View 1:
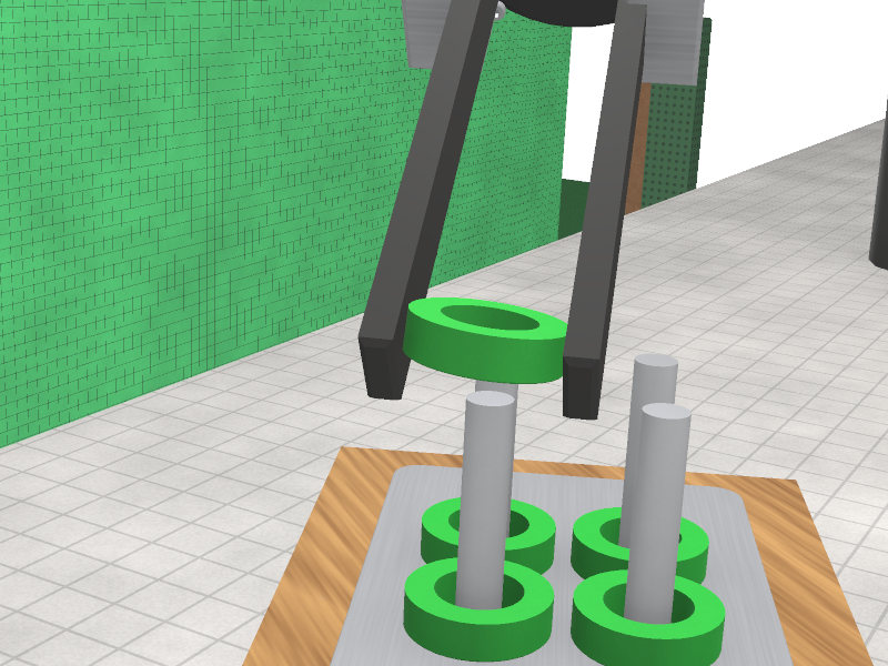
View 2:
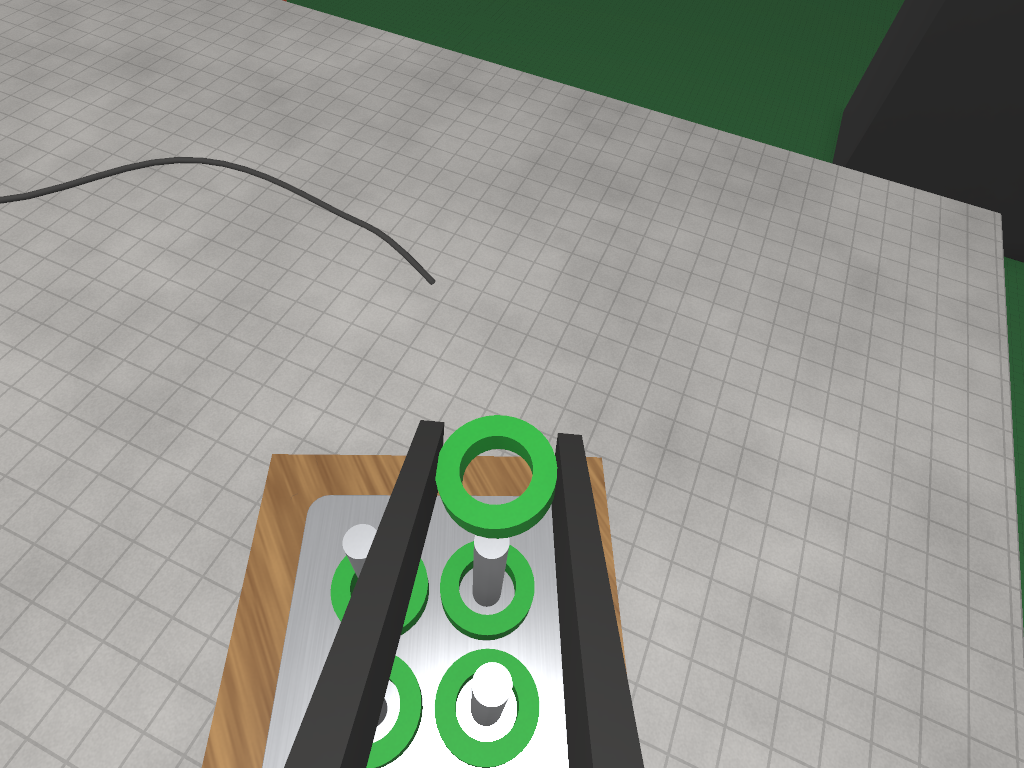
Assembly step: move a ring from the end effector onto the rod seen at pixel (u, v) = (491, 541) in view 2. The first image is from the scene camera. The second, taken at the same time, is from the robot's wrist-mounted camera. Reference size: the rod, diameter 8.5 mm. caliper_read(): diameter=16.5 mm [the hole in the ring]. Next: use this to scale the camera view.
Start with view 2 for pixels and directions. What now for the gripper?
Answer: Swing the ring's rear end 5° right and 4° farther from the camera, pivoting on its lower end. Shift the ring 10.9 mm closer to the camera. Then push it straight on.
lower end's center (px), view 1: (483, 360)
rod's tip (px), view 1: (490, 398)
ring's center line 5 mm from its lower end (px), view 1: (488, 331)
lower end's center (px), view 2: (497, 481)
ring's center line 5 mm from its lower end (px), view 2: (496, 473)
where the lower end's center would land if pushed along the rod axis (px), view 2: (496, 498)
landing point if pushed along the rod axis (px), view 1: (480, 418)

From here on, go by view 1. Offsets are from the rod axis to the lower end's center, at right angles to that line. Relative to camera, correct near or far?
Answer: Far

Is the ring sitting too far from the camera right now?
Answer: No

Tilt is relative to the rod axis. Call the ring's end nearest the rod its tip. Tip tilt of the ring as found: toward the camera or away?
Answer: As found, the tip is tilted 3° toward the camera.
